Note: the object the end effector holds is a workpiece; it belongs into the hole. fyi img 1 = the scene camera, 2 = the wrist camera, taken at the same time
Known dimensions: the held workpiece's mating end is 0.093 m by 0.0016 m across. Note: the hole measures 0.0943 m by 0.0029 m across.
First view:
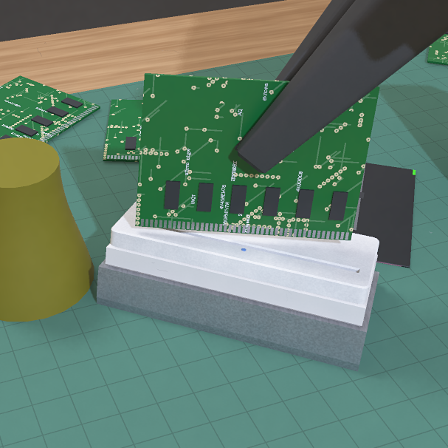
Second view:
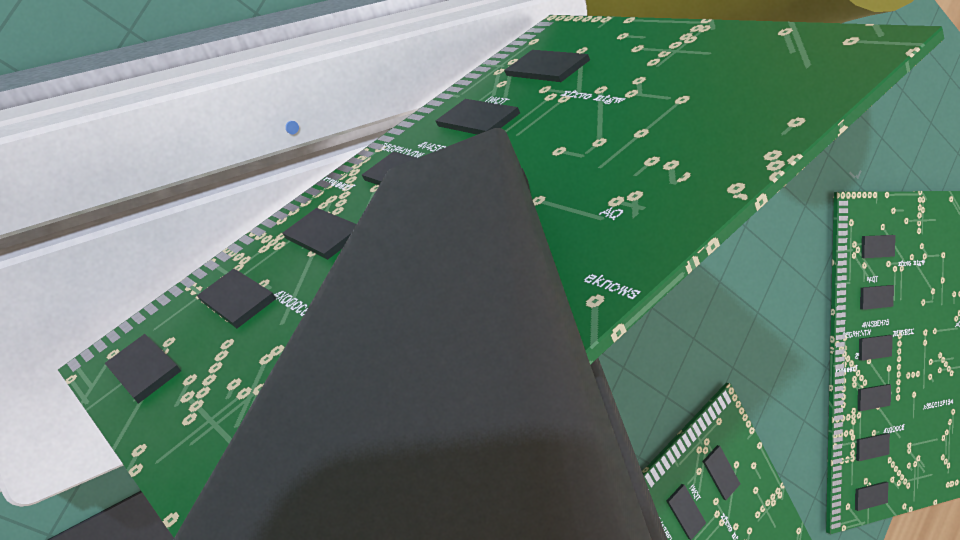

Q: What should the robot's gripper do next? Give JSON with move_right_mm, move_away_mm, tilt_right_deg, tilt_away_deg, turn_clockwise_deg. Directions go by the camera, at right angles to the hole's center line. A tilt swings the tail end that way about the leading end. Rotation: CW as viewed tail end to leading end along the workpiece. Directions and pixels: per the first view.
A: {"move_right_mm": 2.6, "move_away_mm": -3.4, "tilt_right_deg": 1, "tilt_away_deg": 2, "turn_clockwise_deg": 17}

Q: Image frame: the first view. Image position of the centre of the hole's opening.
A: (246, 245)

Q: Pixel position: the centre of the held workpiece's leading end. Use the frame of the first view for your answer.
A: (242, 232)

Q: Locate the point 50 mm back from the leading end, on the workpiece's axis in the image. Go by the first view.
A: (255, 124)

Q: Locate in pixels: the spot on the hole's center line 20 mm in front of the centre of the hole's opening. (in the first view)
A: (252, 203)

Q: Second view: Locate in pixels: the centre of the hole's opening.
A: (298, 159)

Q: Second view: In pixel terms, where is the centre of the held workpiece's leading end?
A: (332, 176)

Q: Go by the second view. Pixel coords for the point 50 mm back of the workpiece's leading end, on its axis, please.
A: (537, 246)

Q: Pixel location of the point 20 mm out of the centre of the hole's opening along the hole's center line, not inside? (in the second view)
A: (360, 185)

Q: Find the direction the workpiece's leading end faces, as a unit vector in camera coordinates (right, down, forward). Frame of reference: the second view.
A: [-0.57, -0.23, 0.79]

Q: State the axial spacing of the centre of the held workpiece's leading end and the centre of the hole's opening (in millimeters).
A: 4.1 mm

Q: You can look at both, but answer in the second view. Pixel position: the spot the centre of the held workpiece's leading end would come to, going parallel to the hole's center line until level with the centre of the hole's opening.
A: (321, 171)

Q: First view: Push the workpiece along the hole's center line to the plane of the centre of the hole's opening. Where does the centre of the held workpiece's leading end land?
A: (240, 241)
